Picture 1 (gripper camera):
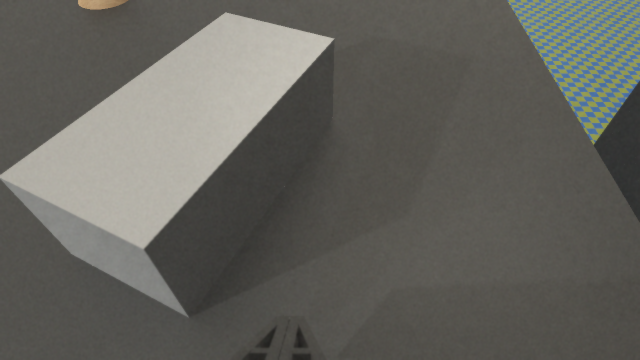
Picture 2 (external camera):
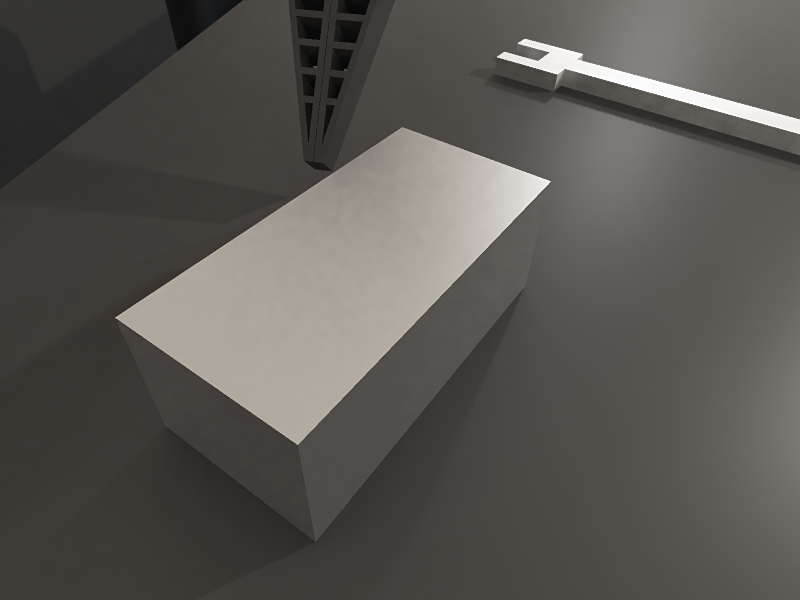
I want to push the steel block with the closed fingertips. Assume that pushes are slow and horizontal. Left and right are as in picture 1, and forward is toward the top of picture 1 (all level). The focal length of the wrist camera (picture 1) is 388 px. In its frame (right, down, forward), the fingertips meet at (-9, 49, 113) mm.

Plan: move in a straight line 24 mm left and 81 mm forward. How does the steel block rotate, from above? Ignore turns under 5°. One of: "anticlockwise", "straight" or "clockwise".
anticlockwise
